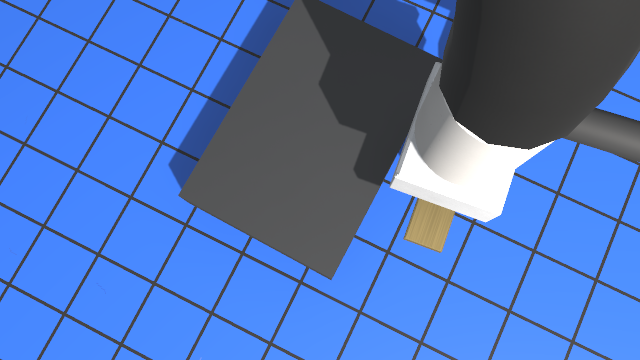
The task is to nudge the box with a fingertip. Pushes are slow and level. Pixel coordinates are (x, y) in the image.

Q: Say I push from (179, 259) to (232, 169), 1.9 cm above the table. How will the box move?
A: It slides, and turns clockwise by about 10° (seen from above).
